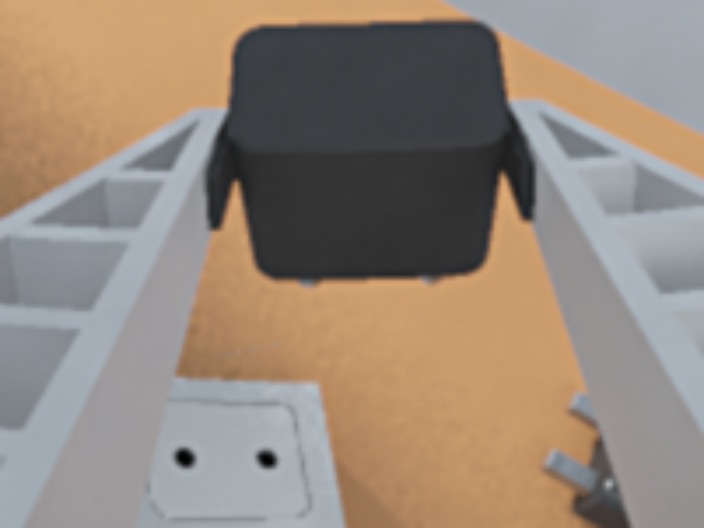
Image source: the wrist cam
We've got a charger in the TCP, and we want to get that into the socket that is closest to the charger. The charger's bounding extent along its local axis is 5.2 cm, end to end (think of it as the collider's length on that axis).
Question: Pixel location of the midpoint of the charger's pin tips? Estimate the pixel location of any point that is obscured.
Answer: [371, 276]

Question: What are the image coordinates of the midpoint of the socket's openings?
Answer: [226, 458]

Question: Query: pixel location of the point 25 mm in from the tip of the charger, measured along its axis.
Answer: [369, 196]

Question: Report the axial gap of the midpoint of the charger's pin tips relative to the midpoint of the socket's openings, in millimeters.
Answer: 89

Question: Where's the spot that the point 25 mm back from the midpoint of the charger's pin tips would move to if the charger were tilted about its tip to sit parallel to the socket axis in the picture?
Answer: [444, 193]

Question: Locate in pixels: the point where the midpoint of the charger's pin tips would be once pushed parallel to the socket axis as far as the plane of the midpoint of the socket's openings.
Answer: [200, 456]

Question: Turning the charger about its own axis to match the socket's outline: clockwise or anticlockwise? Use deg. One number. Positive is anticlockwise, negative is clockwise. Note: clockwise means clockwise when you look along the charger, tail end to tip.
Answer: 9

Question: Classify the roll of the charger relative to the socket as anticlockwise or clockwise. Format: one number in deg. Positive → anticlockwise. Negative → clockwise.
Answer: -9

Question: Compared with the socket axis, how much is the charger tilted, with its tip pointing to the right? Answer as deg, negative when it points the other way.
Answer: 25
